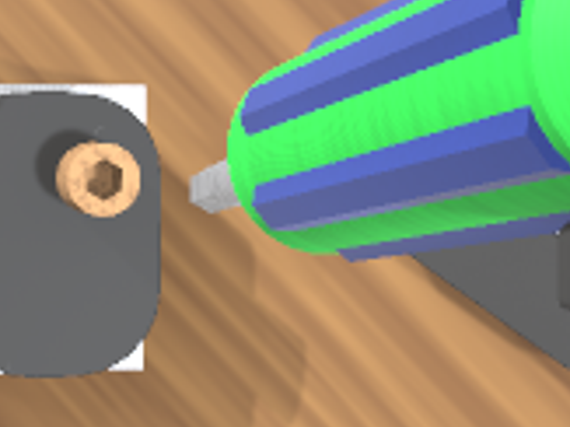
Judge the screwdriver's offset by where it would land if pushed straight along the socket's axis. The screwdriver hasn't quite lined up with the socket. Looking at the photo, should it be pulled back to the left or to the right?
It should be pulled back to the left.

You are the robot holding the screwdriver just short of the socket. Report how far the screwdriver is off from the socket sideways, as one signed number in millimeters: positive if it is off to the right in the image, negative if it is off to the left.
+3.9 mm

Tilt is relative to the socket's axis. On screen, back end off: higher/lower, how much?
Higher, 7°

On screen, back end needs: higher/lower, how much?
Lower, 7°
